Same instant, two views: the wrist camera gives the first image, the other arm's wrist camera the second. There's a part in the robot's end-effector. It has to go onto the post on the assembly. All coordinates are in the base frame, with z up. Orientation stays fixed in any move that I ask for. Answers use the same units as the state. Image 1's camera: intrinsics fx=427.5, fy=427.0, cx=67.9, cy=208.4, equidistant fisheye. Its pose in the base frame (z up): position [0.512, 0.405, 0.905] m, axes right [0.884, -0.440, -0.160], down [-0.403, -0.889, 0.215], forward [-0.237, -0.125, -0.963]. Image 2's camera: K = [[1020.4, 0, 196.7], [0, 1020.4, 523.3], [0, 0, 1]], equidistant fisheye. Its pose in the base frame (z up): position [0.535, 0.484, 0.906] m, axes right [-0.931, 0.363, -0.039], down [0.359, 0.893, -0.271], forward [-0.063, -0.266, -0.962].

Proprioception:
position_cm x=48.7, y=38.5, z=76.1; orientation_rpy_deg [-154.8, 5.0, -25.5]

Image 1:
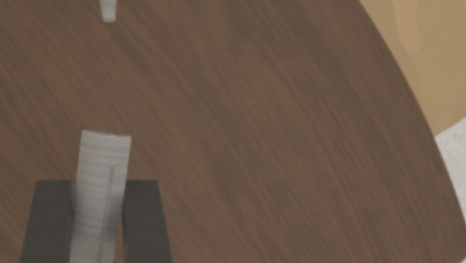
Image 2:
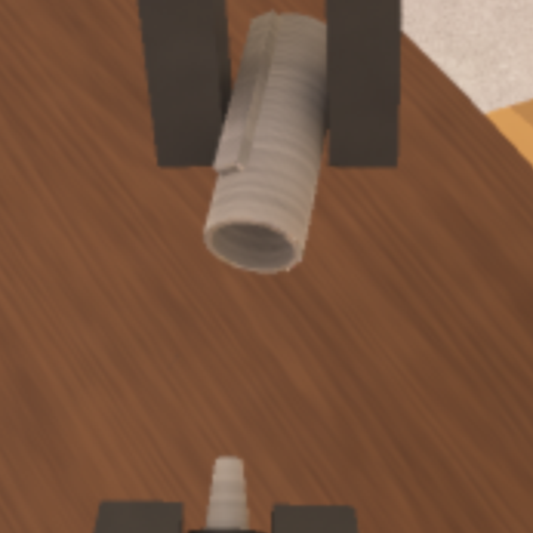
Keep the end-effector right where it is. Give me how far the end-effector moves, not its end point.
x=0.0, y=0.0, z=0.0
